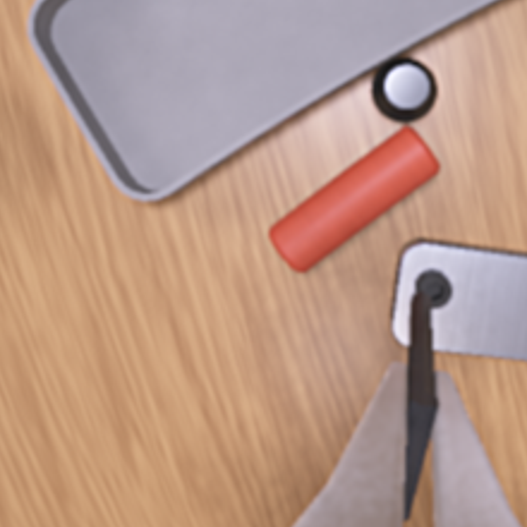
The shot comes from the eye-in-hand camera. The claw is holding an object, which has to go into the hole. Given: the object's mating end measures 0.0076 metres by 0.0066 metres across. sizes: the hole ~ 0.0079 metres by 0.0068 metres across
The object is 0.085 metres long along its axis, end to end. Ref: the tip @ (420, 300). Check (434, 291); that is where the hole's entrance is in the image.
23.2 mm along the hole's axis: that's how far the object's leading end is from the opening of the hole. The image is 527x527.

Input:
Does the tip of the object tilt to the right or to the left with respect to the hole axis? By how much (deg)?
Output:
Right, 5°
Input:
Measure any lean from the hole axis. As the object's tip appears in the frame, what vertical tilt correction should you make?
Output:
Tip tilted down
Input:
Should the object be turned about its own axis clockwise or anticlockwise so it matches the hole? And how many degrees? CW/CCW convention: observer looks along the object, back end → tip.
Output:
Can't tell exactly from this view: somewhere between 6° clockwise and 22° anticlockwise. A closer look or another angle would help.
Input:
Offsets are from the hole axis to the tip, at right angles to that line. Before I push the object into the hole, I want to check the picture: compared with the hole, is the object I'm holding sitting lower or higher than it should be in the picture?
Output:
higher
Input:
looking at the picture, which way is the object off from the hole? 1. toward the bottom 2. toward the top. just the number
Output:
2
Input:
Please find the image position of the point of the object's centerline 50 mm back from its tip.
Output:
(420, 360)
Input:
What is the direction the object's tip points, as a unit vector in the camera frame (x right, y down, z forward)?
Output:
[0.00, -0.39, 0.92]
